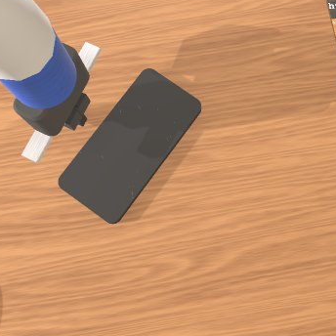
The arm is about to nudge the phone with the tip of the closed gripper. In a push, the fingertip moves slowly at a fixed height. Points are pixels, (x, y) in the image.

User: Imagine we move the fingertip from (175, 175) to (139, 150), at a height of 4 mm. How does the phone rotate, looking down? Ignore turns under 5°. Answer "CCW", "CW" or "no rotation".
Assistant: no rotation
